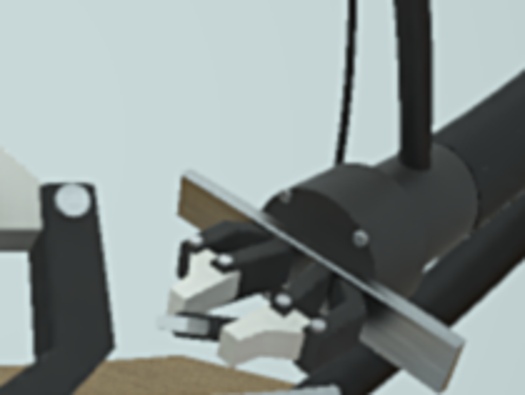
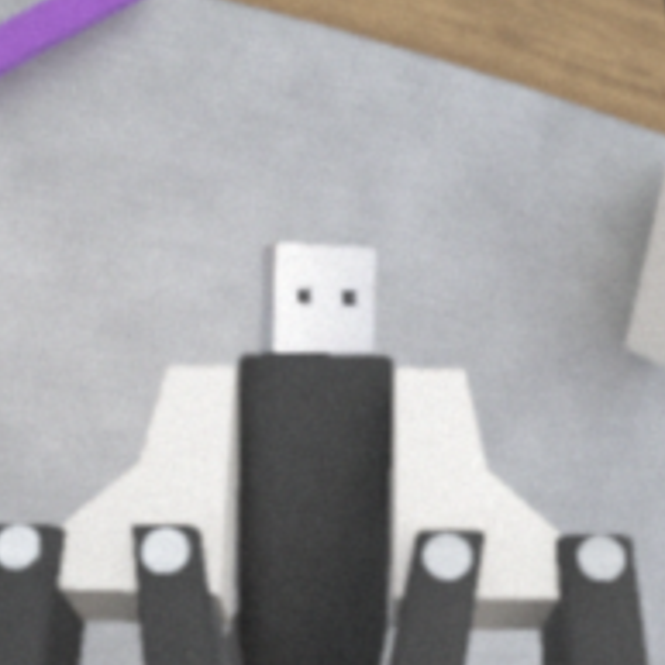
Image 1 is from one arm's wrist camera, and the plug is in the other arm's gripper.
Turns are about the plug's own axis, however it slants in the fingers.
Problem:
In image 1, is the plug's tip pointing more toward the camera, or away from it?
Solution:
toward
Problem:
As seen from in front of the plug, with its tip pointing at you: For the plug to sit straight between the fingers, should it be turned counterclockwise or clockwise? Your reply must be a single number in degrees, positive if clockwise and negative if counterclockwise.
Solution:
26
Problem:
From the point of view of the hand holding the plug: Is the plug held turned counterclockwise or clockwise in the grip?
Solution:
clockwise
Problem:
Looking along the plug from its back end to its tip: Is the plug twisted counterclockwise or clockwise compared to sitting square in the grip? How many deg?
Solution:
clockwise, 26°
